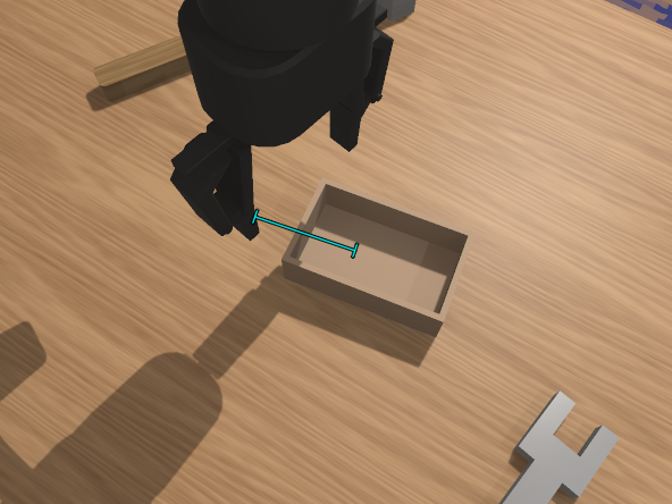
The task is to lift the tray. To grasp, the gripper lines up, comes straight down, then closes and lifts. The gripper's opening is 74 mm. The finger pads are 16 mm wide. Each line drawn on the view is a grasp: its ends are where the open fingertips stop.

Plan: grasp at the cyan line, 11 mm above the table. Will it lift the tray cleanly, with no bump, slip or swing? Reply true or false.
true
